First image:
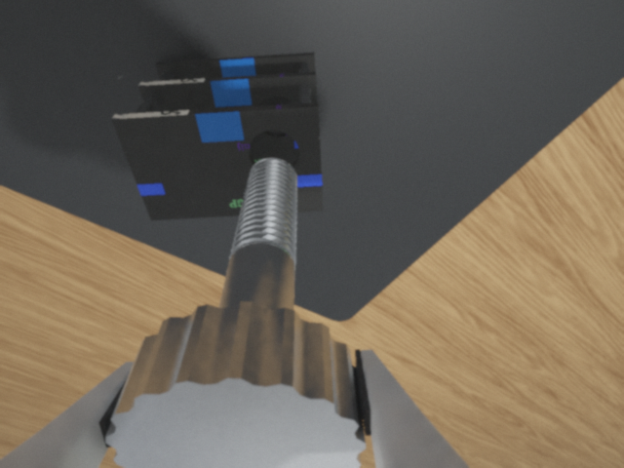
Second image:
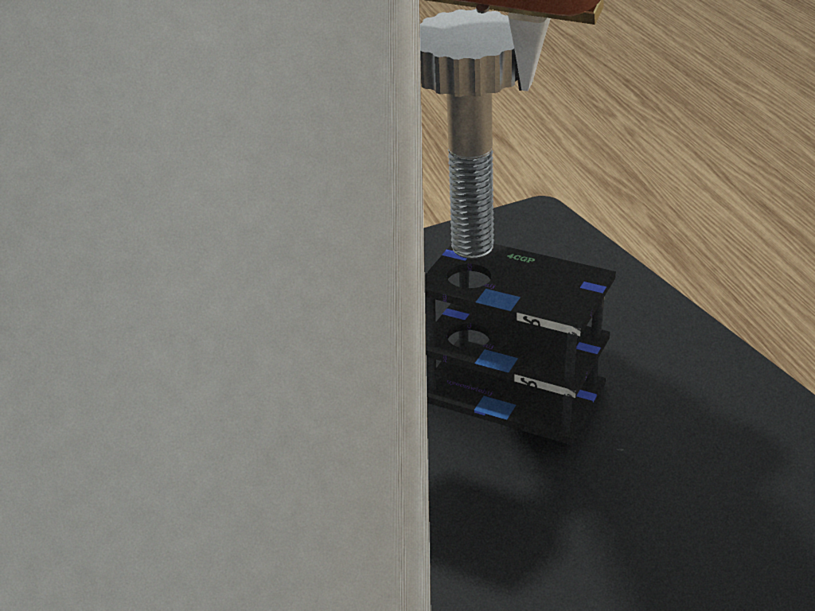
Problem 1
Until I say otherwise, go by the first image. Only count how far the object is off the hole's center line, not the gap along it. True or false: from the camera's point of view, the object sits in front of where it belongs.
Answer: False
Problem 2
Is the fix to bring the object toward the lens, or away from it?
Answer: Toward the lens, 3.7 mm.
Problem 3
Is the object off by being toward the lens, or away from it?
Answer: Away from the lens, 3.7 mm.
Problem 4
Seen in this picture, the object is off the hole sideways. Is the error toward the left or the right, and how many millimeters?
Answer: Toward the right, 0.7 mm
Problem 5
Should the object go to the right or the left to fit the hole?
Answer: It should go to the left.
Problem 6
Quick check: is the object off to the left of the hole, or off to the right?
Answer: It's off to the right.
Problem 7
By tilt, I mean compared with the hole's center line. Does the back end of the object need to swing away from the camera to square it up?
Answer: Yes
